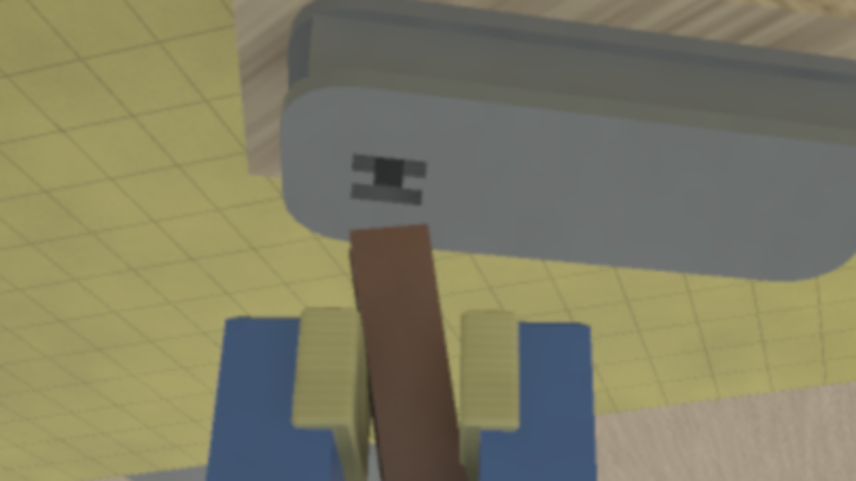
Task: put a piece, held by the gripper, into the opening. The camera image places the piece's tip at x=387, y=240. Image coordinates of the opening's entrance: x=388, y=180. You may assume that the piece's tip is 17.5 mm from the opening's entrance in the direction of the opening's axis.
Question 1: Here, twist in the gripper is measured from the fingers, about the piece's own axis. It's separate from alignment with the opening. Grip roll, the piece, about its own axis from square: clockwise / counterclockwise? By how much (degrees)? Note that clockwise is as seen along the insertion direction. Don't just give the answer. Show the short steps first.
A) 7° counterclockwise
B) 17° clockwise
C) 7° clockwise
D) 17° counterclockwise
Across its tip, its midline runs from x=349, y=243 to x=425, y=237
Square in the fingers, that would run from x=349, y=245 to x=425, y=235
So it's rolled about 7° clockwise
Answer: C
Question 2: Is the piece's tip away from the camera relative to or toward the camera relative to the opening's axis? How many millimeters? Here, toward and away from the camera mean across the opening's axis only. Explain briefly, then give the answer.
Tip at x=387, y=240, opening at x=388, y=180
Gap along the axis ≈ 17.5 mm
Pushed straight in, it lands at x=393, y=129
Its miss has a component of 51.7 px toward the camera
Scale that way ≈ 4.68 px/mm
Offset = 51.7 / 4.68 = 11.0 mm
Answer: Toward, 11.0 mm
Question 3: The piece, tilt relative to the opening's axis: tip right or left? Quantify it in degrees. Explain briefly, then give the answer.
Tip at x=387, y=240
30 mm back along its center line: x=421, y=475
If it were straight, that would be at x=375, y=460
The difference has a component of 47.7 px right
At about 8.59 px/mm, that's 47.7 / 8.59 = 5.6 mm
Its rear end leans asin(5.6 / 30) = 11° that way, so its tip points left
Answer: Left, 11°
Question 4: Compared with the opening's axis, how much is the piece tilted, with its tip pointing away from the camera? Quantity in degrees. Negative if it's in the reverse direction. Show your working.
If it were straight, the piece would be seen about 56° from end-on
It's seen about 70° from end-on
Its rear end leans 70 - 56 = 14° away from the camera, so its tip points toward the camera
Answer: -14
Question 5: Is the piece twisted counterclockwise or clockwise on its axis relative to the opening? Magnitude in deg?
Counterclockwise, 1°
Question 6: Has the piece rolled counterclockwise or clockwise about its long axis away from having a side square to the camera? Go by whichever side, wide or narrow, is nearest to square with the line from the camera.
Clockwise
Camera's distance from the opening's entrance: 16.2 cm
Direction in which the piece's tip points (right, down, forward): [-0.16, -0.98, 0.15]
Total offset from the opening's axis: 11.1 mm
